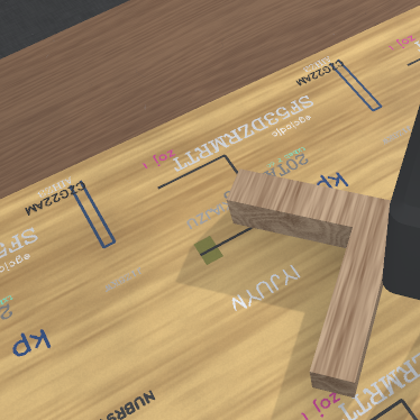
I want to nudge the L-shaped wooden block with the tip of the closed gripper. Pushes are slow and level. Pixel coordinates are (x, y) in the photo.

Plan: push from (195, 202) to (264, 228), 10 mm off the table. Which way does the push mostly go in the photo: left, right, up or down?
right

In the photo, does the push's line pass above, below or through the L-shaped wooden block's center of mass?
Through it

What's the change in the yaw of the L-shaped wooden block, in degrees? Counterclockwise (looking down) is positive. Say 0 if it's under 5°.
0
